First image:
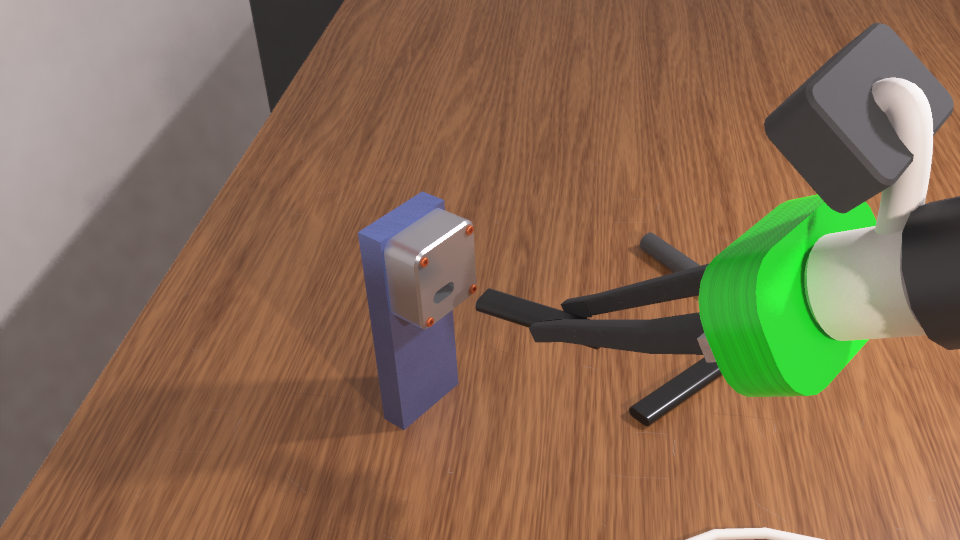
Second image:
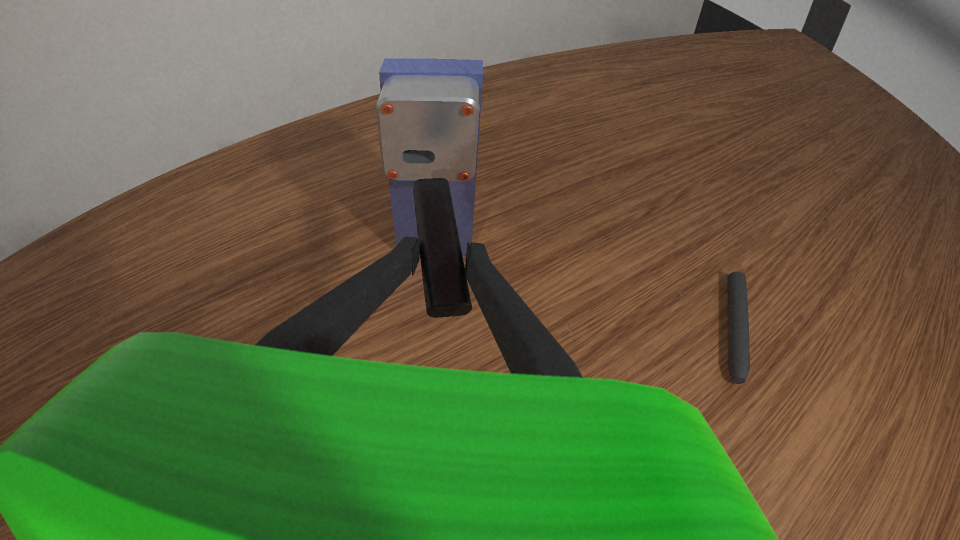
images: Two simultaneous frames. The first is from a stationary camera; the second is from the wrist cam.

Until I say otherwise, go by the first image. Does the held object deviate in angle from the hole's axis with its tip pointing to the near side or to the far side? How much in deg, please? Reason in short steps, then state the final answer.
If it were straight, the held object would be seen about 59° from end-on
It's seen about 65° from end-on
Its back end leans 65 - 59 = 6° to the far side, so its tip points to the near side
Answer: Near side, 6°

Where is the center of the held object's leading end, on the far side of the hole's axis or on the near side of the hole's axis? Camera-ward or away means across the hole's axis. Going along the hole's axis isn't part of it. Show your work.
The first image: tip at (482, 299), hole at (443, 292)
The second image: tip at (430, 184), hole at (418, 156)
Let g be the gap along the axis, d the offset away from the first image's camera, and s the offset downward in the first image
s ≈ -5.5 mm
In the first image it looks 19.7 mm out along the axis: 0.83 g + 0.55 d = 19.7
In the second image it looks 7.4 mm across the axis (right is positive): 0.8 d - 0.6 s = 7.4
Solving: g = 20.3 mm, d = 5.1 mm
Answer: Far side

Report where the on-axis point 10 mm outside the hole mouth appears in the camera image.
(458, 299)

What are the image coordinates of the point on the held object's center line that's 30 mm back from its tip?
(534, 315)

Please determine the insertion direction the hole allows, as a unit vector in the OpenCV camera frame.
[-0.78, -0.34, 0.53]

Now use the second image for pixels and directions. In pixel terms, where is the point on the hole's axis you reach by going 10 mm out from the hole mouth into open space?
(416, 169)

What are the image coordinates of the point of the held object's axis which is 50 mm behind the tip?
(443, 271)

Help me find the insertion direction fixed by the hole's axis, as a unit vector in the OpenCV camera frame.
[-0.01, -0.78, 0.63]

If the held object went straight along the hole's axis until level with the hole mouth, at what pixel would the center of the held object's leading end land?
(433, 157)

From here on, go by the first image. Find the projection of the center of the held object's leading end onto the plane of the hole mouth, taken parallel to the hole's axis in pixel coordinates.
(453, 285)
